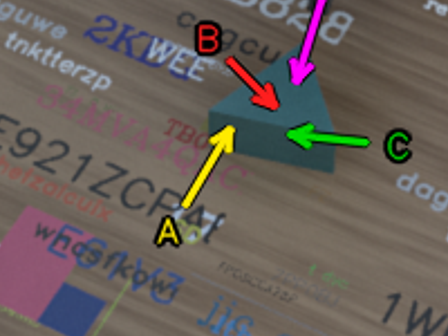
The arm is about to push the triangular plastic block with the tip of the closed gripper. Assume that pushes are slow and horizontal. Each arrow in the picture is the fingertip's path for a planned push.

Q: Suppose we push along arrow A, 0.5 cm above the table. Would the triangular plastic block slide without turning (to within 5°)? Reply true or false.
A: false
